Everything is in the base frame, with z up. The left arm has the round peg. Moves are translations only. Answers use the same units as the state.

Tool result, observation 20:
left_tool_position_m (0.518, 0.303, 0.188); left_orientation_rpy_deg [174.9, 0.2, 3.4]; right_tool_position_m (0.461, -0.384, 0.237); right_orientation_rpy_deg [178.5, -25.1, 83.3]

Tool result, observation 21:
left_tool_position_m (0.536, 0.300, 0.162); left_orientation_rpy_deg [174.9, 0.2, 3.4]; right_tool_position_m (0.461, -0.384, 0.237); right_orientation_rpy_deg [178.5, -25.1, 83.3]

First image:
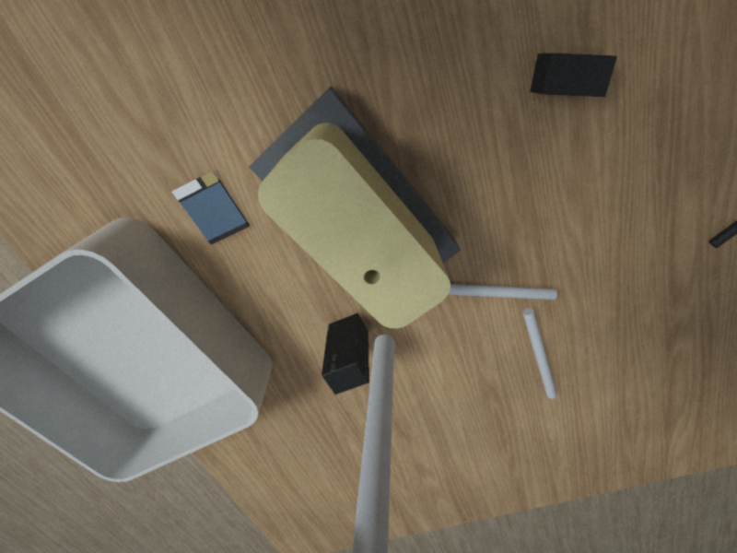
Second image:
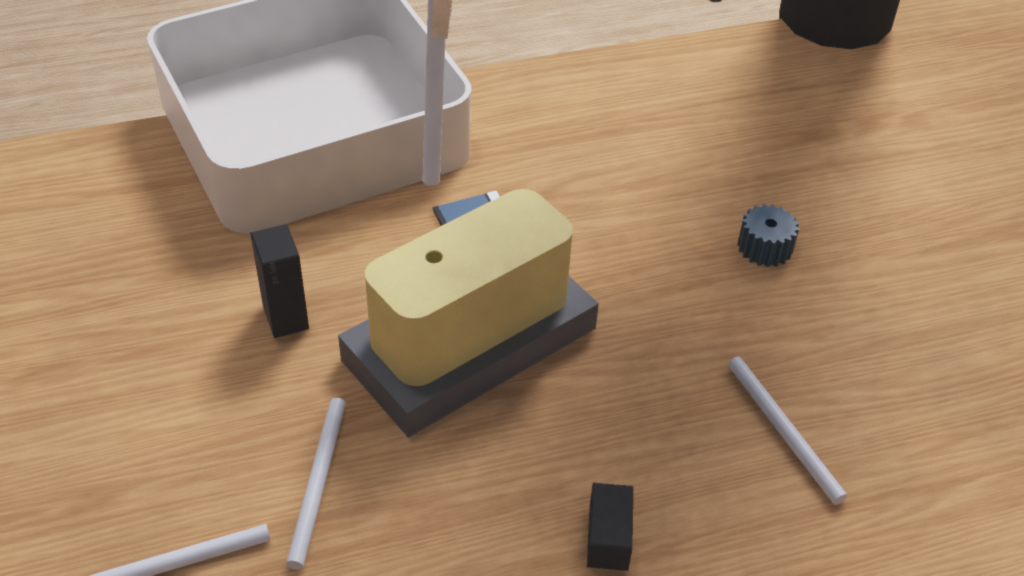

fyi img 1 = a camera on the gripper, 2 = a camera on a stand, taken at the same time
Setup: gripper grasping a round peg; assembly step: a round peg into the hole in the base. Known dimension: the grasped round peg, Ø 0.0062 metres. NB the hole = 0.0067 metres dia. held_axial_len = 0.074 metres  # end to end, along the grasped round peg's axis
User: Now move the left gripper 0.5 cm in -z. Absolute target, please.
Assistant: (0.536, 0.300, 0.157)
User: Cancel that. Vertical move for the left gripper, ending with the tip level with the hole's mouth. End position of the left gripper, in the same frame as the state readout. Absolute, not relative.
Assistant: (0.536, 0.300, 0.120)
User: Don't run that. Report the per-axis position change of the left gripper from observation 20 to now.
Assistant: (0.018, -0.003, -0.026)
